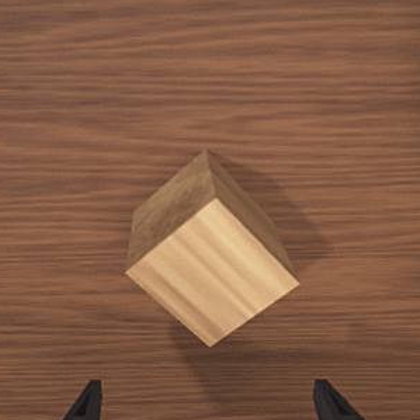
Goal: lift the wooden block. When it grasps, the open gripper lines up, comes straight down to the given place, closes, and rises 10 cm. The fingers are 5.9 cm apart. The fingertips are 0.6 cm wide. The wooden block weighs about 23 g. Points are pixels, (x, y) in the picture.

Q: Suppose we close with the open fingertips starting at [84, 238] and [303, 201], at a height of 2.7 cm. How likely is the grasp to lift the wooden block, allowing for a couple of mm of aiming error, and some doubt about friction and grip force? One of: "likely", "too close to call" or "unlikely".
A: too close to call
